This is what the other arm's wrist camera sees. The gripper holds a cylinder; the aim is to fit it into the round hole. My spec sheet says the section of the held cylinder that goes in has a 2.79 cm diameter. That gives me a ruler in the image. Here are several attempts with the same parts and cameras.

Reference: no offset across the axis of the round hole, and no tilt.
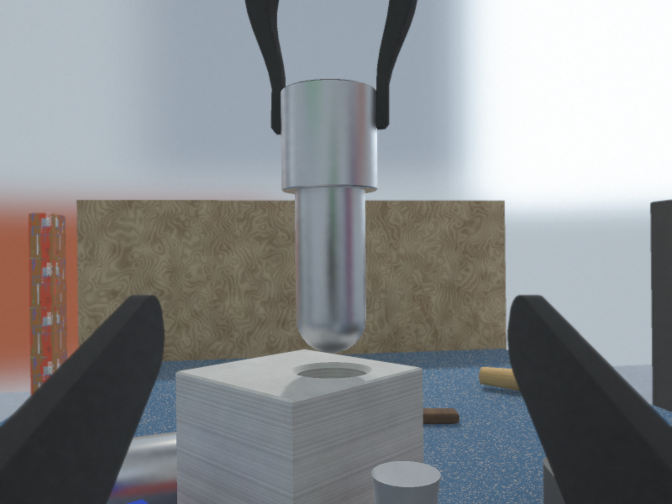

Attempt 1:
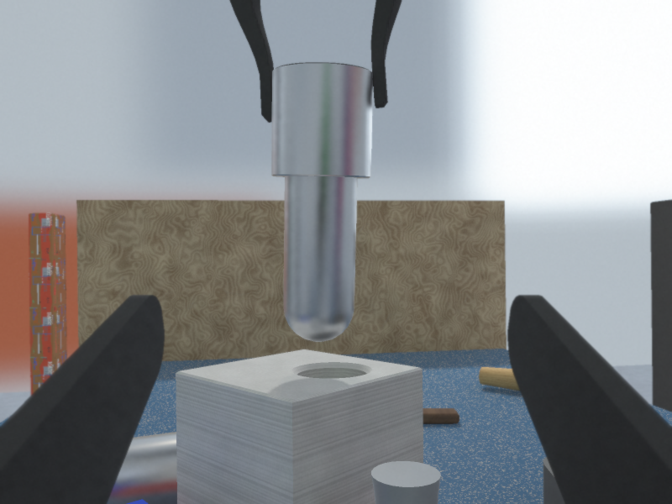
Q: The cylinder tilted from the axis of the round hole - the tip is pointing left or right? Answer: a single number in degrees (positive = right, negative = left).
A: -2
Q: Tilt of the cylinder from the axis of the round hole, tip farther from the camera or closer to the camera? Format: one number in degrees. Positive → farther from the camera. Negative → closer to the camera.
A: 6
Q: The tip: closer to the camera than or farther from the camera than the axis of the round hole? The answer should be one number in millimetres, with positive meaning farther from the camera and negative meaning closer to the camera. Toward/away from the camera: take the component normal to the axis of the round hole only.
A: -1.0
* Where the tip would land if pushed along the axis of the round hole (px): (318,370)
